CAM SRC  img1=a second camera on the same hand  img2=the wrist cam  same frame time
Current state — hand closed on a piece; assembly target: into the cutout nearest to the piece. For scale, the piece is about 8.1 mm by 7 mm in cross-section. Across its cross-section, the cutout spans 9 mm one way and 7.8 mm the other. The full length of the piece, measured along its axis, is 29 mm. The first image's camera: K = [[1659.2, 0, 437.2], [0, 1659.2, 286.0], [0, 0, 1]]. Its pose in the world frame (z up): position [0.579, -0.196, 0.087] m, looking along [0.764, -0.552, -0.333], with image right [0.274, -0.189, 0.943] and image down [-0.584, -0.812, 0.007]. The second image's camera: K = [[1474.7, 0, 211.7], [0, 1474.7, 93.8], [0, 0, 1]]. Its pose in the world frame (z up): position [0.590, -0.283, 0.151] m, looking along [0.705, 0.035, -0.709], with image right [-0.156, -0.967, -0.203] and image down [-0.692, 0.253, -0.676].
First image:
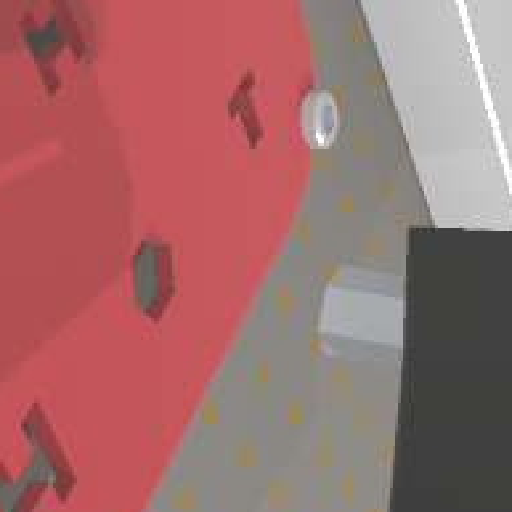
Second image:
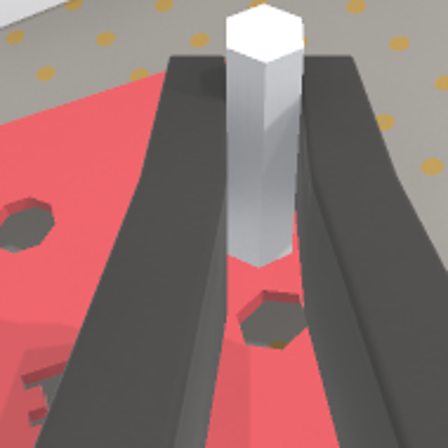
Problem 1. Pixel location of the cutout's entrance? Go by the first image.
[153, 276]
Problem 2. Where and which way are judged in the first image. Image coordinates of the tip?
[332, 309]
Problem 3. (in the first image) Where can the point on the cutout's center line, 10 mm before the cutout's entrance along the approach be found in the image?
[248, 276]
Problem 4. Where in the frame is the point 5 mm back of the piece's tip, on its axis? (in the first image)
[385, 319]
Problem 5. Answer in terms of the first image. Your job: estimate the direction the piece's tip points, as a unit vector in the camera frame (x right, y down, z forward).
[-0.96, -0.17, 0.21]
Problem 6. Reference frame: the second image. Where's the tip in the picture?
[257, 237]
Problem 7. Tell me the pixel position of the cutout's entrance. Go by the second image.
[272, 319]
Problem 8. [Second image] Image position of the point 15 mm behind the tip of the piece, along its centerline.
[261, 140]
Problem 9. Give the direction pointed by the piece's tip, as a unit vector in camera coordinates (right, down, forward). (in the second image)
[0.00, 0.71, 0.70]
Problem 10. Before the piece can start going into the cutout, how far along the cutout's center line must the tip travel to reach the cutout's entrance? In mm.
19.4 mm
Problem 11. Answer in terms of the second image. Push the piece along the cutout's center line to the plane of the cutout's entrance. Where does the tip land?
[288, 339]
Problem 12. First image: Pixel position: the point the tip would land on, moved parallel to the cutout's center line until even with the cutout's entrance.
[142, 307]
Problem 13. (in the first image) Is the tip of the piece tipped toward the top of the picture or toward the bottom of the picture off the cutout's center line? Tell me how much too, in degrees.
10 degrees up
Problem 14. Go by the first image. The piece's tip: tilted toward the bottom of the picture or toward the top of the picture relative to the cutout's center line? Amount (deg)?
10 degrees up
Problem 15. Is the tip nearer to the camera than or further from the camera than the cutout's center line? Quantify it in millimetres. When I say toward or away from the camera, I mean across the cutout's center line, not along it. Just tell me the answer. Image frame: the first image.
1.9 mm nearer
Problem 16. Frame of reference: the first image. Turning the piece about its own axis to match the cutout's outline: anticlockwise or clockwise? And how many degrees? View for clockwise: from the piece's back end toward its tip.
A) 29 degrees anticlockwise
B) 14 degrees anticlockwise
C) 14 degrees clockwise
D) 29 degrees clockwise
B
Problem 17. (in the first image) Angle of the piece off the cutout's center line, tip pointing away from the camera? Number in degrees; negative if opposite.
-7
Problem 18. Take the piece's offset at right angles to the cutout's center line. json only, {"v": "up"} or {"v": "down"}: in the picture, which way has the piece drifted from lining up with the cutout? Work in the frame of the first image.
{"v": "down"}
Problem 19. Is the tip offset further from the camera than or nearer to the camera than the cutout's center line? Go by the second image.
Nearer
